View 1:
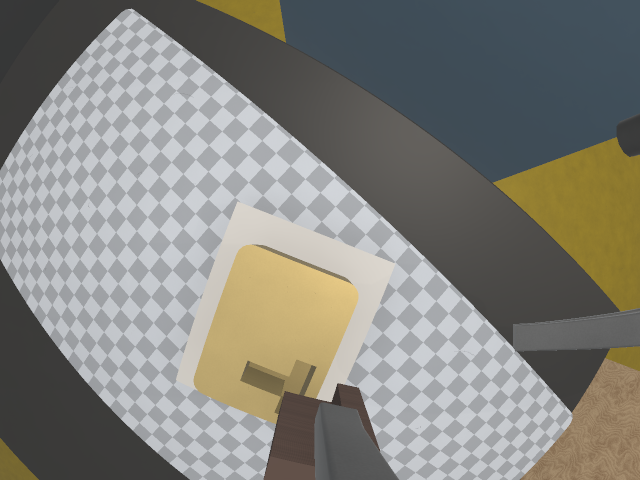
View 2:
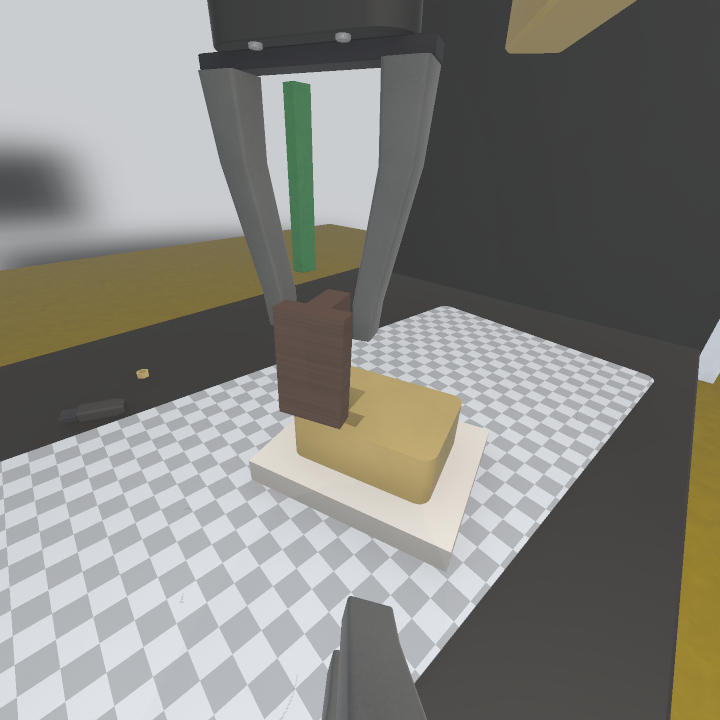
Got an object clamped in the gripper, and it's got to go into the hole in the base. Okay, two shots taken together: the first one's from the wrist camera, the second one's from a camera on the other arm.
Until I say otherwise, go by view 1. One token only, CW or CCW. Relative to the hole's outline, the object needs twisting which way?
CW
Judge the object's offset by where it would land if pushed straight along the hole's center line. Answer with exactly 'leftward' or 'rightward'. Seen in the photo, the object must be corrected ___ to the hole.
leftward
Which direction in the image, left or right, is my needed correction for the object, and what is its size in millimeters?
Left, 24.6 mm
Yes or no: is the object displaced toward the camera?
No
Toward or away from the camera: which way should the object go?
Toward the camera
